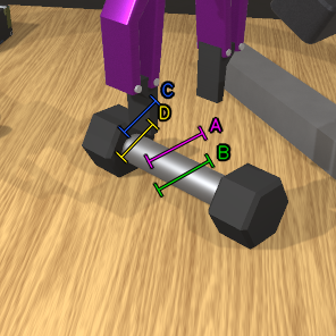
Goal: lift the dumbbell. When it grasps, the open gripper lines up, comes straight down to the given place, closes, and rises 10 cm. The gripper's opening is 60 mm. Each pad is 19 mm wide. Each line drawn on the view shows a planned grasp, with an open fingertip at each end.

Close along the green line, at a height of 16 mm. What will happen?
It's held firmly, and lifts cleanly.
